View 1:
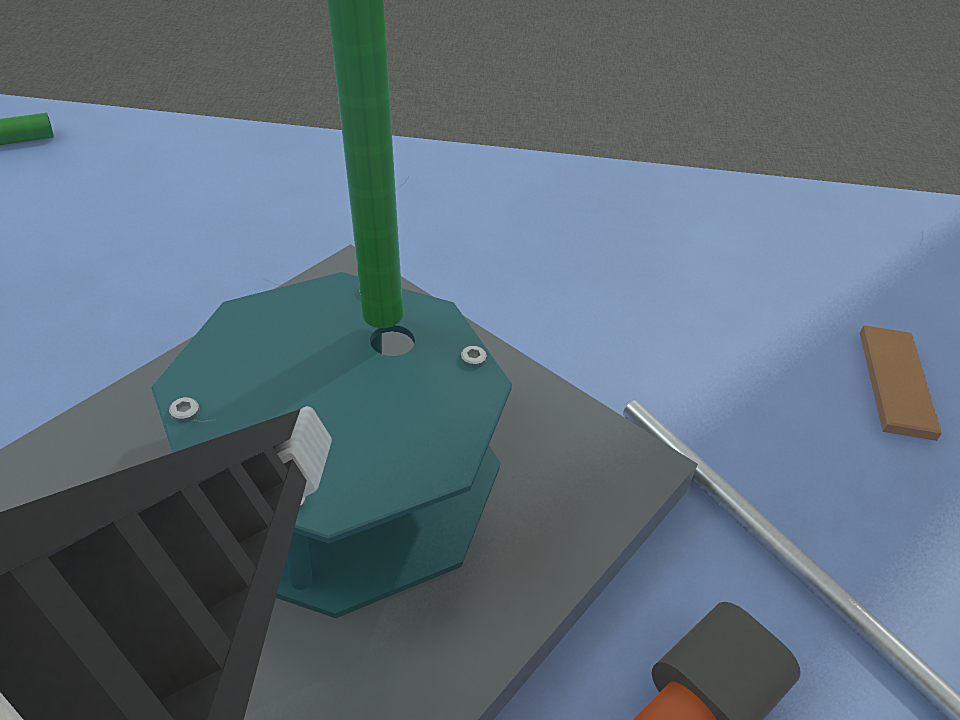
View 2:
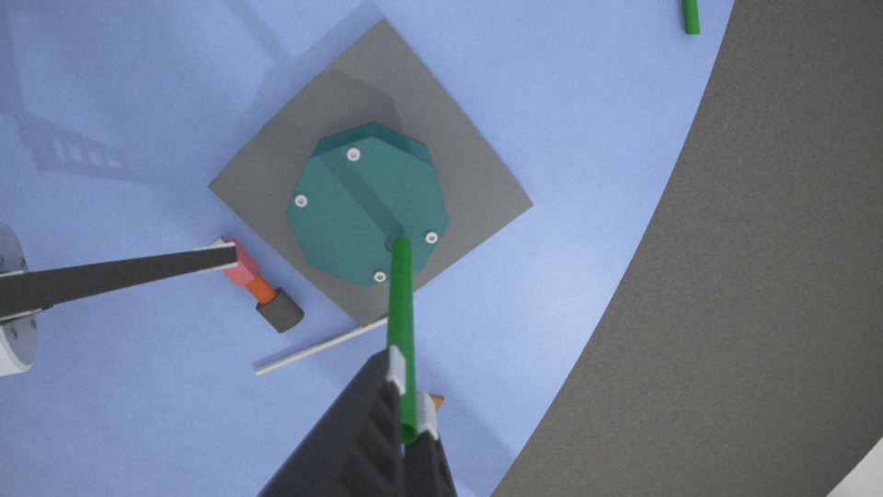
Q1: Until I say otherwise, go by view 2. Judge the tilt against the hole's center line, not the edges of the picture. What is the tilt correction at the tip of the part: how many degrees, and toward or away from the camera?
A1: 3° toward the camera
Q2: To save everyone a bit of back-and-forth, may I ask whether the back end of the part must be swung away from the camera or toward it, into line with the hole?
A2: Away
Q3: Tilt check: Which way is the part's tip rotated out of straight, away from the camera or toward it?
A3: The tip is rotated 3° away from the camera.
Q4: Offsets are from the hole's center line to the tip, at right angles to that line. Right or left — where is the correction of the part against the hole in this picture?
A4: Left
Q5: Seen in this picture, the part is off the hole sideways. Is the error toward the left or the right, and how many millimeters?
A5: Toward the right, 3.3 mm
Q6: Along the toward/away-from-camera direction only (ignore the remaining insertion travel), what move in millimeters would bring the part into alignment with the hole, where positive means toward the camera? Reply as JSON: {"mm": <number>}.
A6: {"mm": -1.9}
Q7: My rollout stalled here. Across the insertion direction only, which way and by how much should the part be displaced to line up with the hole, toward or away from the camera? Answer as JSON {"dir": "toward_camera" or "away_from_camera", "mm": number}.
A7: {"dir": "away_from_camera", "mm": 1.9}
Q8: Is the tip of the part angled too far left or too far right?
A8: Too far right
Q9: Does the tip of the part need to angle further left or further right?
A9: Further left
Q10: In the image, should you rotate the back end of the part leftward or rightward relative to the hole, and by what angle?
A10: Rightward, 2°
